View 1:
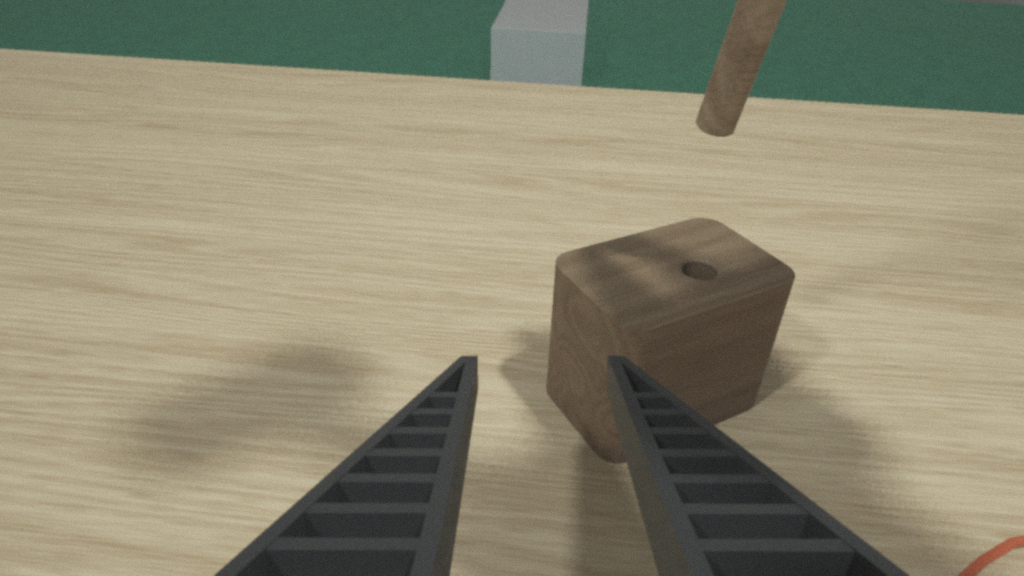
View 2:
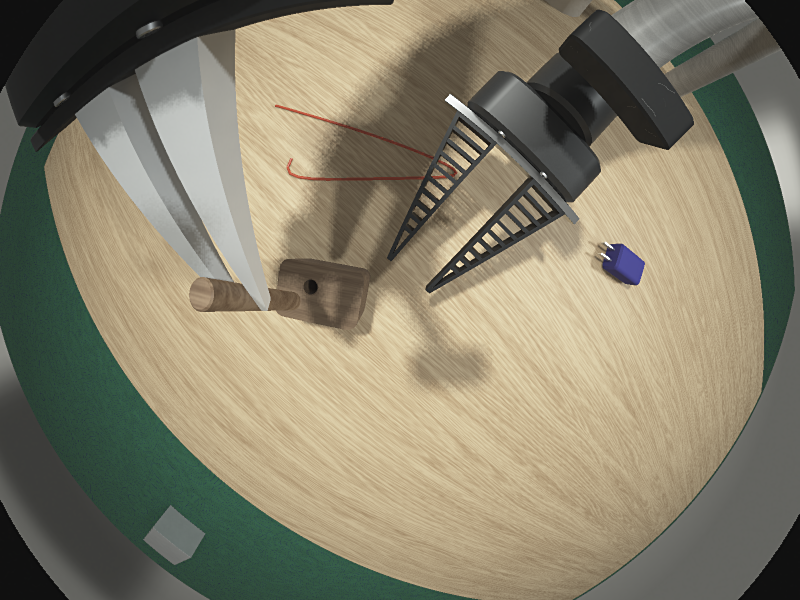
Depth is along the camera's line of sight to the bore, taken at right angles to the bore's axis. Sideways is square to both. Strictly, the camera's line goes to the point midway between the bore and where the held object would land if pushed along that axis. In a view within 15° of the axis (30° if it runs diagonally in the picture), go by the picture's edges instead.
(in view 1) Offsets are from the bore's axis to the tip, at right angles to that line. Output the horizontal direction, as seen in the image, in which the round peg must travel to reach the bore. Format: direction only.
right
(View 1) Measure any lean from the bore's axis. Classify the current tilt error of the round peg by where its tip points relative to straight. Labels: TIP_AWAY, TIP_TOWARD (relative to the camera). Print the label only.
TIP_AWAY
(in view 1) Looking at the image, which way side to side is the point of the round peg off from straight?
Left
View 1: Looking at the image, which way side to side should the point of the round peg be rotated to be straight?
Right
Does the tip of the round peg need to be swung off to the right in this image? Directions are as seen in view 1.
Yes.
